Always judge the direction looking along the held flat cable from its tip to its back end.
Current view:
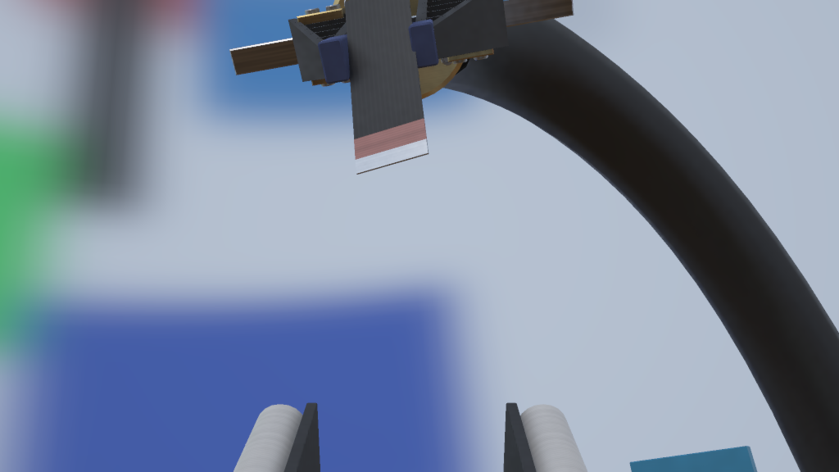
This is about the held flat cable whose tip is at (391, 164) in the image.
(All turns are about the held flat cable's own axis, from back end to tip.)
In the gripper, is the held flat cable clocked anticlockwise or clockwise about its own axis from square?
Anticlockwise
